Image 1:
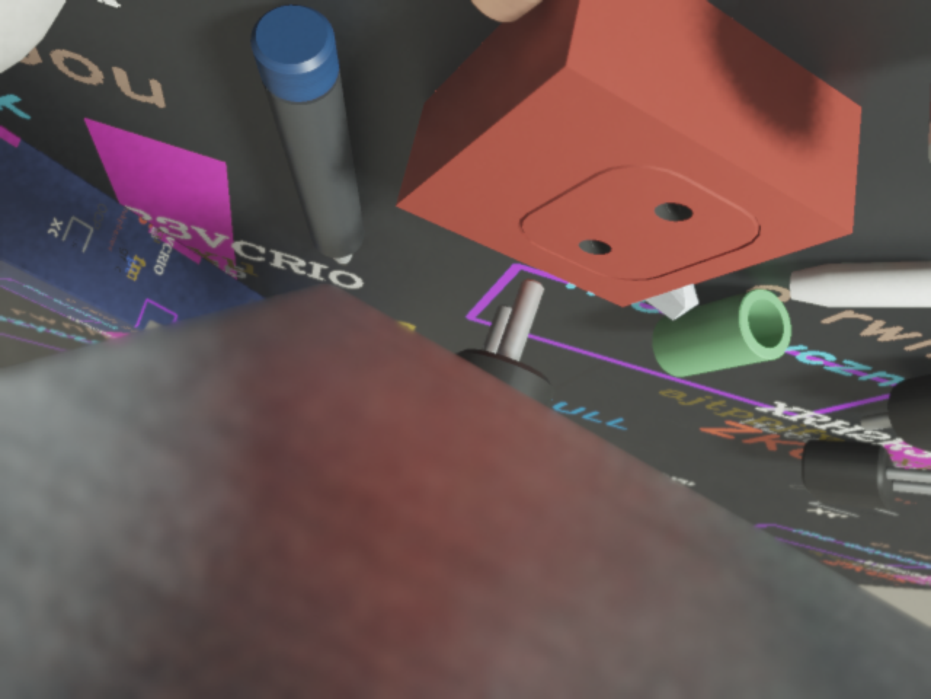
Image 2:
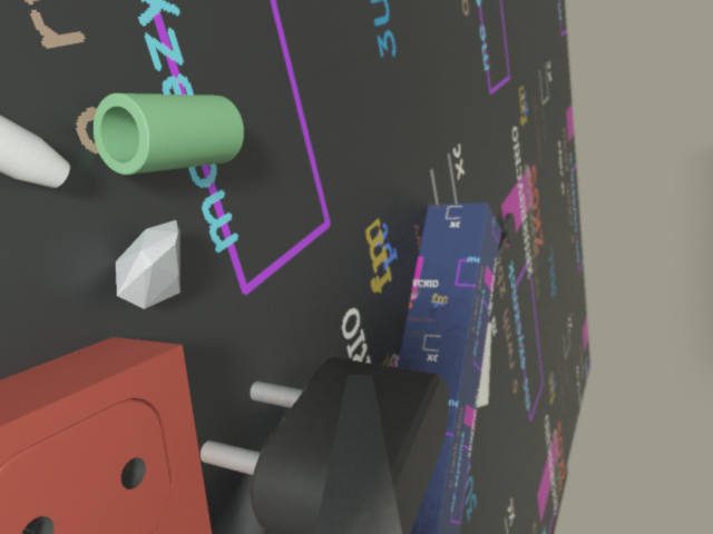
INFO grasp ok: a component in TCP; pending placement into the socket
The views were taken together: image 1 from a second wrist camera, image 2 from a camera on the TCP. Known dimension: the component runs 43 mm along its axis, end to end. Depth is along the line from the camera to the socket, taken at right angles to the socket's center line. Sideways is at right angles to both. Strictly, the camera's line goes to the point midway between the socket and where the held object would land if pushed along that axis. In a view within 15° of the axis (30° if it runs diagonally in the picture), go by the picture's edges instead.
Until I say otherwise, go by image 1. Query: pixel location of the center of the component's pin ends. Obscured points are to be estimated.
(519, 296)
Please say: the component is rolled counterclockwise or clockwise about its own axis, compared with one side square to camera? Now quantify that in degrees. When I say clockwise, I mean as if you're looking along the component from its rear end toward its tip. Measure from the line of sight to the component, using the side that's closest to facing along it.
clockwise, 9°
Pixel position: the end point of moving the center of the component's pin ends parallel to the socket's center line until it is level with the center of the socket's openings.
(523, 280)
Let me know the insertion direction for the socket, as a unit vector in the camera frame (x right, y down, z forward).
[0.21, -0.93, 0.30]
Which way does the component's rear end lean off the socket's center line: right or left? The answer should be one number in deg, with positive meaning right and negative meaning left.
-7
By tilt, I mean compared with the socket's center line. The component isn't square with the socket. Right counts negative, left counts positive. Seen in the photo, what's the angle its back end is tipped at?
7°
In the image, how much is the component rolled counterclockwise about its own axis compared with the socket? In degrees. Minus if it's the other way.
16
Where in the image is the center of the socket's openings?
(631, 231)
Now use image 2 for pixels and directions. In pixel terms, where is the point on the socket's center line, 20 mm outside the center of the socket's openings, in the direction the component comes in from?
(172, 528)
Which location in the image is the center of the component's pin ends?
(231, 418)
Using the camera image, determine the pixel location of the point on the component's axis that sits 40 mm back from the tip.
(405, 457)
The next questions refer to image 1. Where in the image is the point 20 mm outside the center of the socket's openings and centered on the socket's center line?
(611, 348)
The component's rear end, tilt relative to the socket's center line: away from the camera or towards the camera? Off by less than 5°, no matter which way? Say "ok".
ok
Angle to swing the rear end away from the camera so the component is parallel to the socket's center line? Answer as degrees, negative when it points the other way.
-2
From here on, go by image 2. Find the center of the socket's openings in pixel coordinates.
(89, 501)
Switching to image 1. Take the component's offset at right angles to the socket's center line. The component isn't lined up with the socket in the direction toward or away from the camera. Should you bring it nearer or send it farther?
Nearer
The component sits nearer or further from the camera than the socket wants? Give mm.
Further, 28.4 mm.
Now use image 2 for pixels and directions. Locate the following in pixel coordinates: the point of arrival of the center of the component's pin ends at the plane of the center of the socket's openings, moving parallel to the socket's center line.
(219, 416)
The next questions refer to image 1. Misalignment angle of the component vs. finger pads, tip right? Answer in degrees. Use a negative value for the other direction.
-8
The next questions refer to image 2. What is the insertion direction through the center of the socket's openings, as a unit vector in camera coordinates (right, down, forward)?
[-0.87, -0.01, 0.49]
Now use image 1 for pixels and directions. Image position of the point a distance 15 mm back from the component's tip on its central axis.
(494, 367)
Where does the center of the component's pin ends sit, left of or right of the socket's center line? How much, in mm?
left, 17.0 mm
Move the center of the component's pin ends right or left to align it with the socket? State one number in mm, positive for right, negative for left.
17.0
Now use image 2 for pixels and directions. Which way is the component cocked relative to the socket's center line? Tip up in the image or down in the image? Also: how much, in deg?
up, 1°
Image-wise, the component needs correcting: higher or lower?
Lower
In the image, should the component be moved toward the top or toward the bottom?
Bottom
